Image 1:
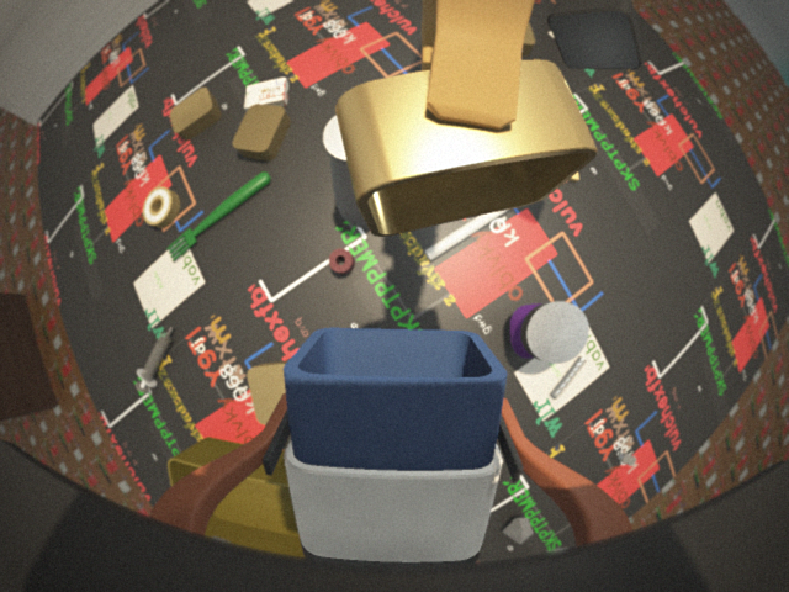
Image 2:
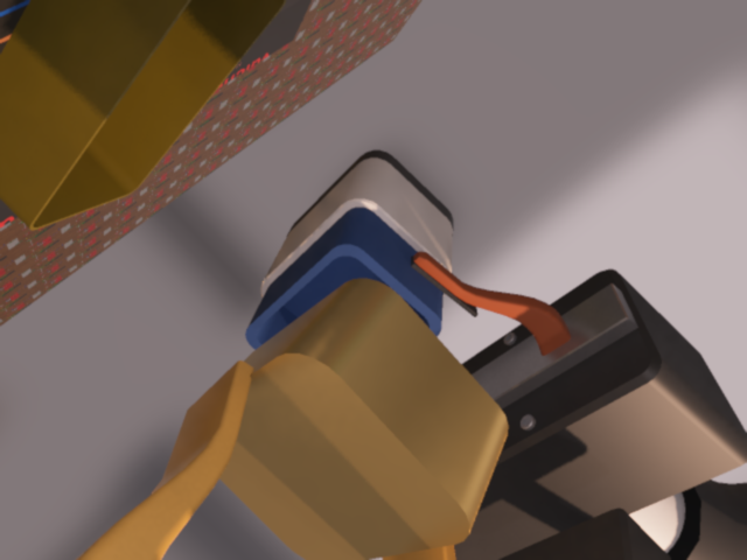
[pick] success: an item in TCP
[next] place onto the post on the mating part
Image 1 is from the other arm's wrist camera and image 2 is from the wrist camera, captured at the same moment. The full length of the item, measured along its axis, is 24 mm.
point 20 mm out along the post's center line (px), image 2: (327, 377)
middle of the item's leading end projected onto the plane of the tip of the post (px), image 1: (467, 350)
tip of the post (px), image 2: (340, 332)
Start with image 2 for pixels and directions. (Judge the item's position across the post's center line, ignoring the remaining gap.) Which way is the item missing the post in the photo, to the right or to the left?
It's missing it to the right.
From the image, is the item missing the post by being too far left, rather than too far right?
No
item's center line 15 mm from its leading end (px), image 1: (457, 145)
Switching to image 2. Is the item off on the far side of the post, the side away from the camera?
No
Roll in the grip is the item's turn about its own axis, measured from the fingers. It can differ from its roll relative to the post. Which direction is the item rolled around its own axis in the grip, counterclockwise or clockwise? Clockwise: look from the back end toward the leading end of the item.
counterclockwise
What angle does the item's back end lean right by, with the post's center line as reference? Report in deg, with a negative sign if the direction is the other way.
-18
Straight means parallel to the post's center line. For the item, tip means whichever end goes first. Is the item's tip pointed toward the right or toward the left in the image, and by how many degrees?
Toward the right, 18°
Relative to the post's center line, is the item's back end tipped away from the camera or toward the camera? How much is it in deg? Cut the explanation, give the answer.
away, 7 degrees
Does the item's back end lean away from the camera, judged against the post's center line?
yes
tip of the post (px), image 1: (395, 350)
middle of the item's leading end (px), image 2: (363, 394)
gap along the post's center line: 40 mm
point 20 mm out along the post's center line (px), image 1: (397, 273)
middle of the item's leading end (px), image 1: (474, 197)
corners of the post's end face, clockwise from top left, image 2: (237, 336), (346, 235), (450, 327), (335, 410)
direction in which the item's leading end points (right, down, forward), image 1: [0.24, 0.97, -0.04]
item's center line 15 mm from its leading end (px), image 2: (330, 443)
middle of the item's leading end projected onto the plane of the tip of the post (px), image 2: (383, 295)
